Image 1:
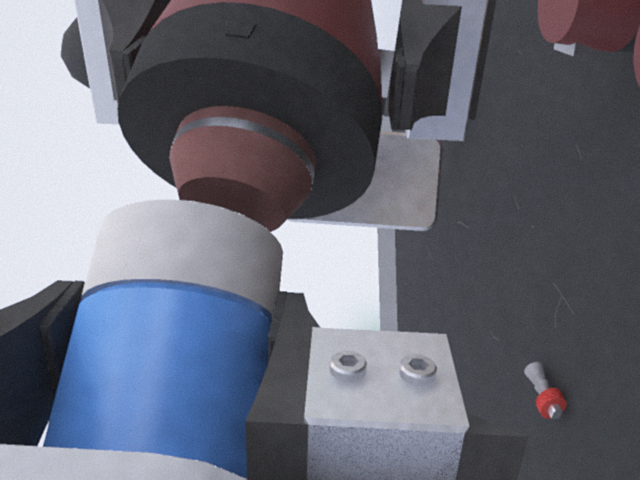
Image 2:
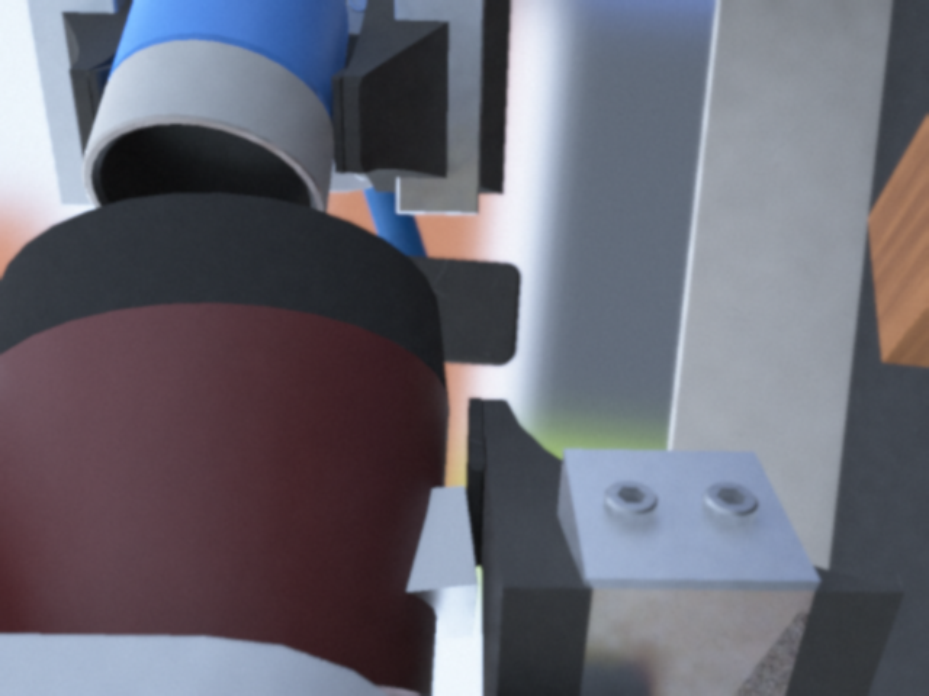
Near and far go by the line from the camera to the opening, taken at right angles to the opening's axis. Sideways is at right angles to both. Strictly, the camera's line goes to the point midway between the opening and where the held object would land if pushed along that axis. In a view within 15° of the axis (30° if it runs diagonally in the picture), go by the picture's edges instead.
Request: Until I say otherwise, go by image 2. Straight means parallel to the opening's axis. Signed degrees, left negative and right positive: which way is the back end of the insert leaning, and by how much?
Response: +6°

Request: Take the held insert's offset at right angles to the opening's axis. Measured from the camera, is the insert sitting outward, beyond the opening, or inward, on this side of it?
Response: Inward

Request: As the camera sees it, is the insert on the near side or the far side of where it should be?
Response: the near side

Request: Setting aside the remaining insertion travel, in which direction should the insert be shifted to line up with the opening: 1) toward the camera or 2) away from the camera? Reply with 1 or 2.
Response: 2

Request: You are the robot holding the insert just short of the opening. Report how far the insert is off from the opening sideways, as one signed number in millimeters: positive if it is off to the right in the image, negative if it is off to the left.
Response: +5.3 mm

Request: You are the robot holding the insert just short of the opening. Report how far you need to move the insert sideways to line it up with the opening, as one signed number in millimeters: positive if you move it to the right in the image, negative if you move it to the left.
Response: -5.3 mm

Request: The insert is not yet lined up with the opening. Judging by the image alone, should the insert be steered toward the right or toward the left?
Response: Toward the left
